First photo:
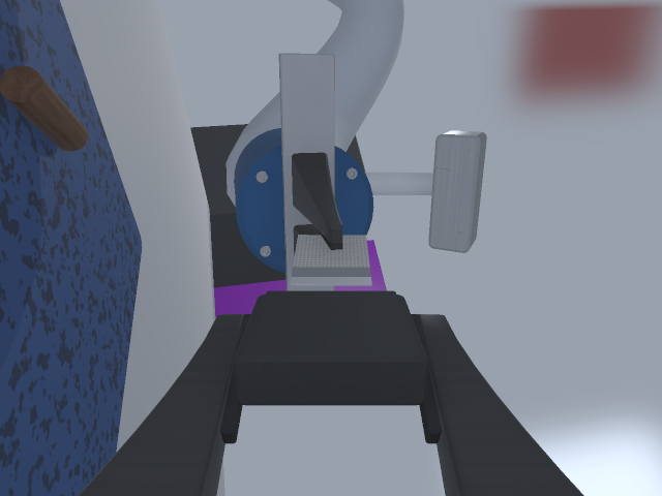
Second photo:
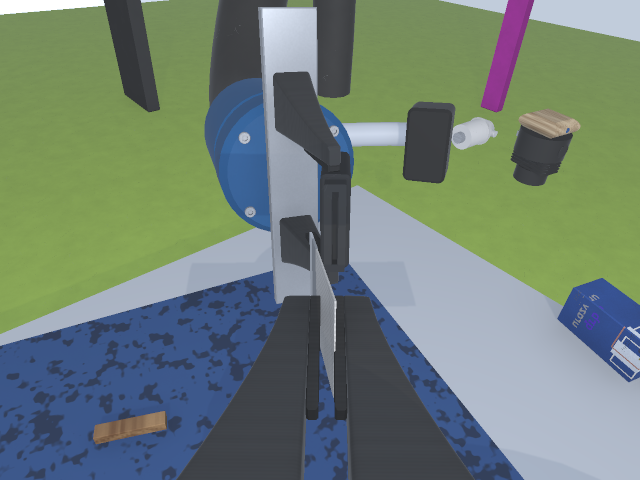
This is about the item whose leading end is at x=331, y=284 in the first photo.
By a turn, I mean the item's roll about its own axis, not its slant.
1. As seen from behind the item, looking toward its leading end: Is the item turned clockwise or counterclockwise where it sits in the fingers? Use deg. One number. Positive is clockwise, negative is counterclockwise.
0
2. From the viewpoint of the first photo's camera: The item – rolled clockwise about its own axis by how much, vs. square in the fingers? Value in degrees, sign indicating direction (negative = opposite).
0
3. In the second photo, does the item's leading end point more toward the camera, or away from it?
Away
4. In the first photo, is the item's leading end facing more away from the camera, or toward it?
Toward
